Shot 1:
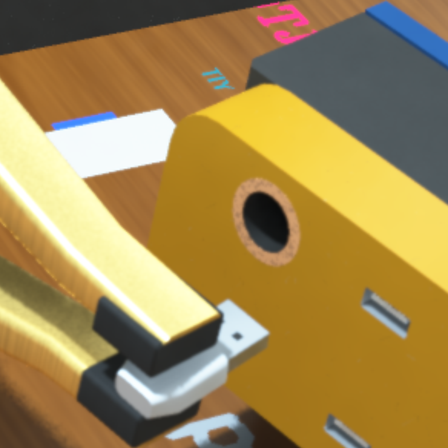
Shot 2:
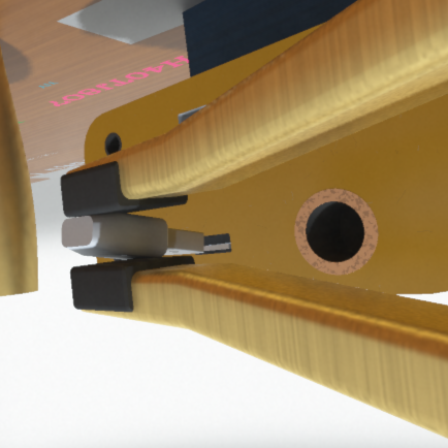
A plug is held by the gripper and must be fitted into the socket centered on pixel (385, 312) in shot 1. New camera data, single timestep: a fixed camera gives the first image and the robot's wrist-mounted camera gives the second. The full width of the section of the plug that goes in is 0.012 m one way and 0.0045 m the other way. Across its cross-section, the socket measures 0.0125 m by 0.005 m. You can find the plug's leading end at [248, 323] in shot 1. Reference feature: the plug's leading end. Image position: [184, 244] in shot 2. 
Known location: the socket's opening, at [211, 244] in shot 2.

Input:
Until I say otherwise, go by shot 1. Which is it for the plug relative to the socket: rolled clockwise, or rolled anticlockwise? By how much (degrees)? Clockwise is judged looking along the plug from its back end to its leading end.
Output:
1° clockwise

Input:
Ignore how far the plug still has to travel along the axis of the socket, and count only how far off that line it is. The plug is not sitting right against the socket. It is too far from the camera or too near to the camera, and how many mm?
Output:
Too far from the camera, by 9.0 mm.

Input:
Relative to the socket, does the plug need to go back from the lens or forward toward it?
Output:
Forward toward the lens, 9.0 mm.

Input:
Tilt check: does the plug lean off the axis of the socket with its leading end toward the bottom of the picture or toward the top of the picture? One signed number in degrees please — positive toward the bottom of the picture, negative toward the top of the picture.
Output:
-5

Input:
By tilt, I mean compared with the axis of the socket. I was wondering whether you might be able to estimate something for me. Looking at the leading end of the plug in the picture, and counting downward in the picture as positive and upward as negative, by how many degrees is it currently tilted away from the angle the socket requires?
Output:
-5°

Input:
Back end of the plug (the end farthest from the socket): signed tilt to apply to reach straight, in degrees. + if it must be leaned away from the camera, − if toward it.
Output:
-8°

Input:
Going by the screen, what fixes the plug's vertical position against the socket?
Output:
Bring it lower

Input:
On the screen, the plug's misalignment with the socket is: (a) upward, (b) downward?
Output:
(a) upward

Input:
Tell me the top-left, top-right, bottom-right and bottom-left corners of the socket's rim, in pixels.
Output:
[365, 286], [410, 320], [405, 339], [360, 305]

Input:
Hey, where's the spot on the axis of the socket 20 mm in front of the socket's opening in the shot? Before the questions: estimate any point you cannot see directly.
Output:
[316, 348]

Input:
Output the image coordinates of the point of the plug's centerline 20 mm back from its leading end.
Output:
[173, 370]

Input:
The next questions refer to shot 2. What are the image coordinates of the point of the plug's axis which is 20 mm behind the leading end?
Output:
[116, 236]

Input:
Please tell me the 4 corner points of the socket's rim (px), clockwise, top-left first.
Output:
[192, 237], [229, 233], [231, 252], [195, 255]

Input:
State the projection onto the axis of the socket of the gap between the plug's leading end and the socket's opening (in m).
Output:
0.0252

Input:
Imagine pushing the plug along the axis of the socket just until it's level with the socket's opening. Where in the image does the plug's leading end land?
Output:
[255, 235]

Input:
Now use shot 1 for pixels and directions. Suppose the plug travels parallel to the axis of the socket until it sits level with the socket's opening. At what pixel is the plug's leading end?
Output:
[335, 279]
